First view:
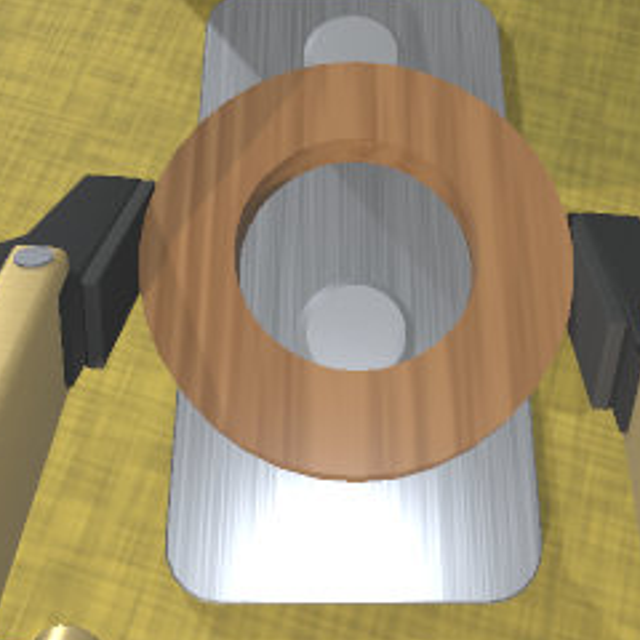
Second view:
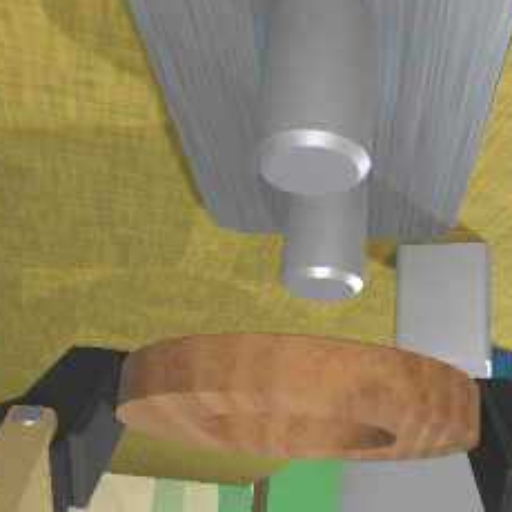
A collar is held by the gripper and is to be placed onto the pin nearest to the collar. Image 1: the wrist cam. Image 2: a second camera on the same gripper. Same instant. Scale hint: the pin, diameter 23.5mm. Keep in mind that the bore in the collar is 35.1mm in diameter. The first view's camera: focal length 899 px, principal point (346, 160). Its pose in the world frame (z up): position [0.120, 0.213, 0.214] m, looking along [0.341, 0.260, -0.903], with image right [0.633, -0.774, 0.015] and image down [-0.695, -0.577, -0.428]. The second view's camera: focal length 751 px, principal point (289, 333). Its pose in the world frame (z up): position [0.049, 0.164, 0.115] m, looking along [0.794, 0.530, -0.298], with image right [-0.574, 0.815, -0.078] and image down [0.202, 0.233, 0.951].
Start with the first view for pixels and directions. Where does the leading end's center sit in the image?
(355, 266)

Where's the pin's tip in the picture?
(356, 332)

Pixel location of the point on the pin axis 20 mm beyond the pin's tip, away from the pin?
(359, 303)

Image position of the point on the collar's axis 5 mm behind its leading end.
(356, 255)

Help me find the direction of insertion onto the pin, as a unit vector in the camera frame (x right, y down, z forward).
[-0.02, 0.43, 0.90]

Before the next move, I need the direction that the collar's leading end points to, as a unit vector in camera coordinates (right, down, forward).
[-0.02, 0.43, 0.90]

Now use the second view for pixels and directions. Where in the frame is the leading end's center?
(299, 386)

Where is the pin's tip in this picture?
(309, 172)

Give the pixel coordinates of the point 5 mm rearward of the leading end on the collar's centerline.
(297, 413)

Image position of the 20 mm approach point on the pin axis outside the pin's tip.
(302, 266)

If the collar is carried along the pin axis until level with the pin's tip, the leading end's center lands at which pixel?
(315, 169)

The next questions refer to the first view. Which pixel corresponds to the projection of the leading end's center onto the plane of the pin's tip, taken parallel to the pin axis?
(350, 338)

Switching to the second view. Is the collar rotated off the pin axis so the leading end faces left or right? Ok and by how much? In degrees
0°

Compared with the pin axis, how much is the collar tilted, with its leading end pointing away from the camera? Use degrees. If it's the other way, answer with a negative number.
0
